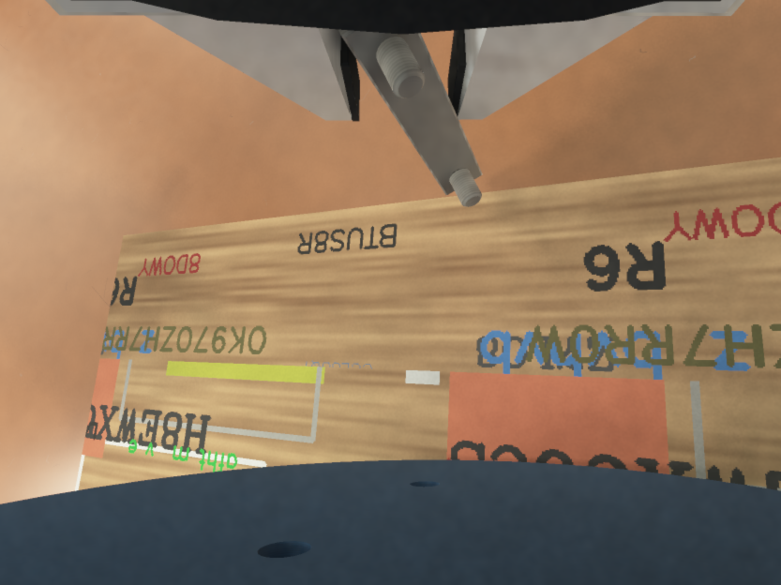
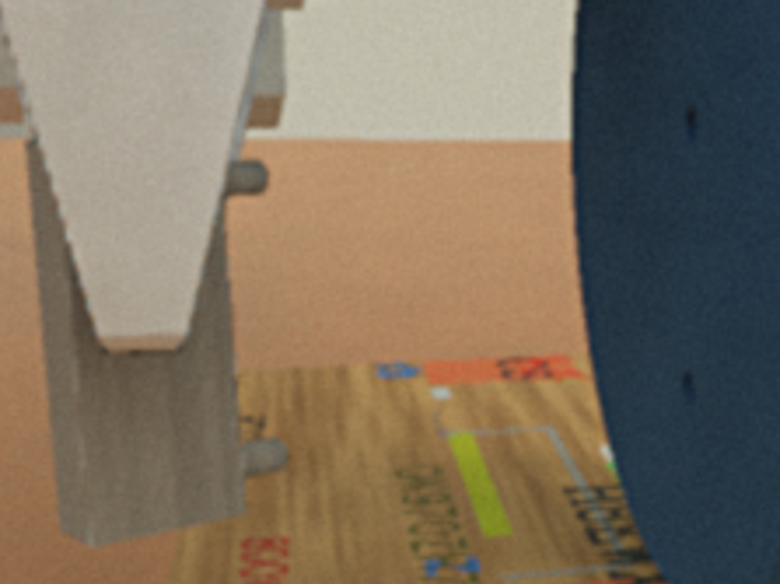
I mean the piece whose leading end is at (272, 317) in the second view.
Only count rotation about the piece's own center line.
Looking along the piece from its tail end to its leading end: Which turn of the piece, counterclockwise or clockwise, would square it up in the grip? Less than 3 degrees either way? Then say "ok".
Counterclockwise
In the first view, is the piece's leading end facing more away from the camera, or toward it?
Toward
